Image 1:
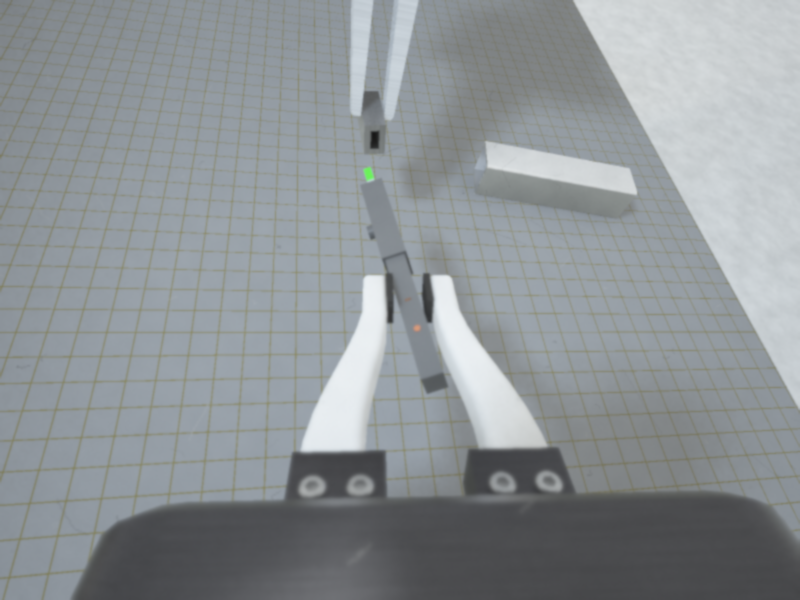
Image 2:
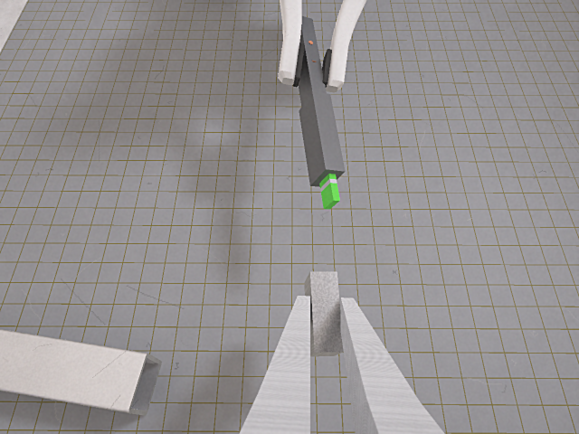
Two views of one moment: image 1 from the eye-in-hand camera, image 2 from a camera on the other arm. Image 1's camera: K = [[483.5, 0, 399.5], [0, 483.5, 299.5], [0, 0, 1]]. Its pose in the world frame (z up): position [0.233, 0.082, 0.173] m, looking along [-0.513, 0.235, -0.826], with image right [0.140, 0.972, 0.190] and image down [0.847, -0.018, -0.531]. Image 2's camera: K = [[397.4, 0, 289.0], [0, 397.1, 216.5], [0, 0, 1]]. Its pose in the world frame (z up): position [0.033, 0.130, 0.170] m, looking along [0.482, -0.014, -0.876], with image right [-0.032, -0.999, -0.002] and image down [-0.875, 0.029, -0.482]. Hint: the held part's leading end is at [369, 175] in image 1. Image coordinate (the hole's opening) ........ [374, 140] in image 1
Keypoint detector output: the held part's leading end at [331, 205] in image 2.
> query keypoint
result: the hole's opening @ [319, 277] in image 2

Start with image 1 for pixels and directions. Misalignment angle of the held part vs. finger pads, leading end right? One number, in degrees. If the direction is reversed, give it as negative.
-12
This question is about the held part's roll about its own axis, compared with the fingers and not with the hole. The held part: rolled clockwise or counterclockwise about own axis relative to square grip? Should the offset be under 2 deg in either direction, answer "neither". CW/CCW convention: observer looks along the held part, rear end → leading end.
counterclockwise
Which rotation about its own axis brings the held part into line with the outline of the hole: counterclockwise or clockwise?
clockwise
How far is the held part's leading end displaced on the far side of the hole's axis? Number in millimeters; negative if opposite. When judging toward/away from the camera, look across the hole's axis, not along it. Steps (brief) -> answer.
Image 1: leading end at [369, 175], hole at [374, 140]
Image 2: leading end at [331, 205], hole at [319, 277]
Let g be the gap along the axis, d the offset away from image 1's camera, and s the offset to the right in image 1
s ≈ -4.6 mm
In image 1 it looks 11.5 mm out along the axis: 0.59 g + 0.81 d + 0.02 s = 11.5
In image 2 it looks 24.7 mm out along the axis: 0.96 g - 0.24 d + 0.1 s = 24.7
Solving: g = 25.2 mm, d = -4.0 mm
=> -4.0
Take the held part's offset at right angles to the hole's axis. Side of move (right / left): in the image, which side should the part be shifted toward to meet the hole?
Right
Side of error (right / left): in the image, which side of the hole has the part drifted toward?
Left
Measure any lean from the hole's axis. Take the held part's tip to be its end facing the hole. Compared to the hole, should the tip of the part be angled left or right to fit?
Right.
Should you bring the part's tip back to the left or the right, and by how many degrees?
The right, 5°
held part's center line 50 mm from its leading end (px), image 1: [402, 280]
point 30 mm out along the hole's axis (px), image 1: [385, 190]
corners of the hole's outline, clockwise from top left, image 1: [370, 130], [379, 130], [378, 148], [370, 149]
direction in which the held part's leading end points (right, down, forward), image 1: [-0.24, -0.78, 0.57]
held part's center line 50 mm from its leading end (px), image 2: [312, 91]
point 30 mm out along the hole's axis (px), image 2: [314, 195]
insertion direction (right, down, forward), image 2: [0.03, 0.91, -0.41]
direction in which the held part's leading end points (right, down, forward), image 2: [0.11, 0.91, -0.39]
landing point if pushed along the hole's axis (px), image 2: [337, 274]
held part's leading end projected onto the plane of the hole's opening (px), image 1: [361, 133]
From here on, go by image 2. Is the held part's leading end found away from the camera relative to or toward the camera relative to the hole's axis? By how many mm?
toward, 1.8 mm
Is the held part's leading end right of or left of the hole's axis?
right
